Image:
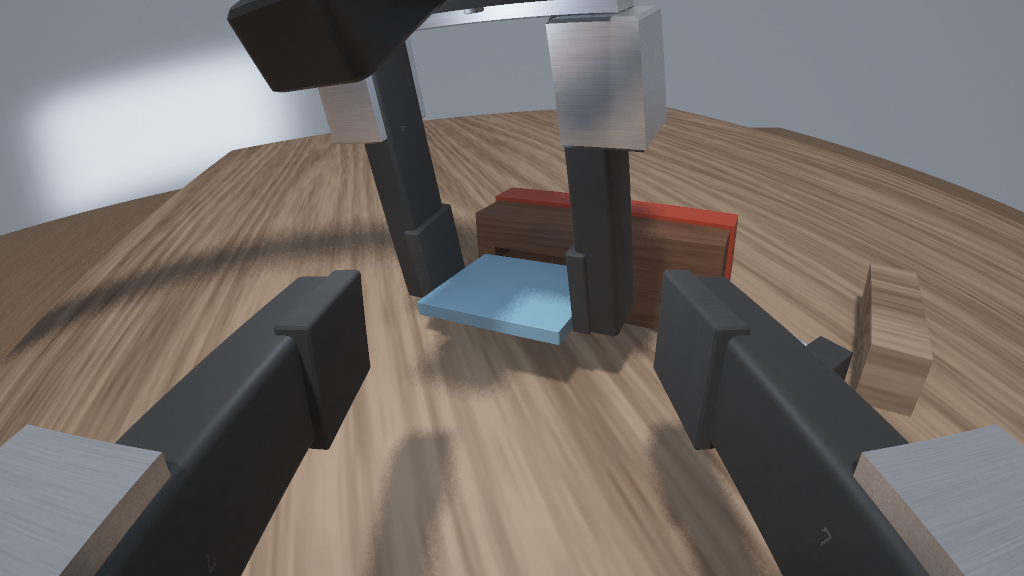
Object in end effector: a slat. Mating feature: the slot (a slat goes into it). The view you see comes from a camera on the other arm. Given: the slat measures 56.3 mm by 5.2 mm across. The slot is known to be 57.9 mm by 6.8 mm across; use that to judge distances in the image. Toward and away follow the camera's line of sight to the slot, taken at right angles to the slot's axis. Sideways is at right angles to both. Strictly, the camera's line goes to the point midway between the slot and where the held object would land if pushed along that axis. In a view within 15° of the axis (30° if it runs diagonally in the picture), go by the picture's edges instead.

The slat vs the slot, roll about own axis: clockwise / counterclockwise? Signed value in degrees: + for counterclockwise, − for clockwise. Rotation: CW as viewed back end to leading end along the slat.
1
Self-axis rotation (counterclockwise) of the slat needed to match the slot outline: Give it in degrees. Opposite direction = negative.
-1
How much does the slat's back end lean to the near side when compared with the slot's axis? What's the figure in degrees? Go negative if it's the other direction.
0
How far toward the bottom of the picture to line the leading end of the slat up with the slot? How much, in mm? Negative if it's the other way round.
1
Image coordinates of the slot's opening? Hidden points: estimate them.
(554, 263)
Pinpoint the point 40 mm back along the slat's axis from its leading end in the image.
(497, 310)
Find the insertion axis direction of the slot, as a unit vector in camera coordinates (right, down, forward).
[0.47, -0.41, 0.79]
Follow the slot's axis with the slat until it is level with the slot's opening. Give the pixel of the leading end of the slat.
(552, 260)
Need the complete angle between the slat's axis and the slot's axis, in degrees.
0°
